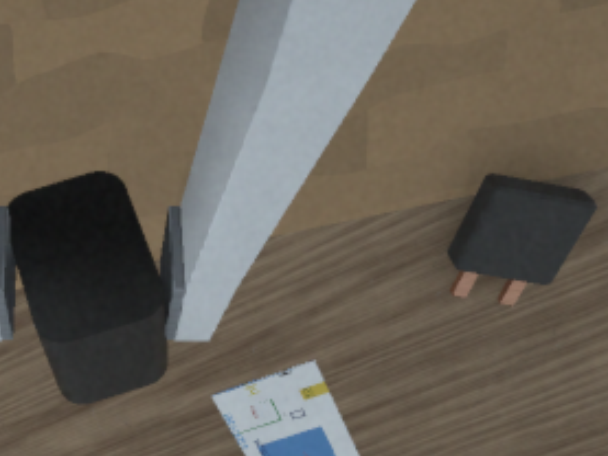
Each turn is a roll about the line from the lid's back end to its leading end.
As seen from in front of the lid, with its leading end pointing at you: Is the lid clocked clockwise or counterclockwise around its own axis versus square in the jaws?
clockwise
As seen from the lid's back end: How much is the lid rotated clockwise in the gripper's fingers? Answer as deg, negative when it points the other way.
-16
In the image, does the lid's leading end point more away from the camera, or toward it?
away
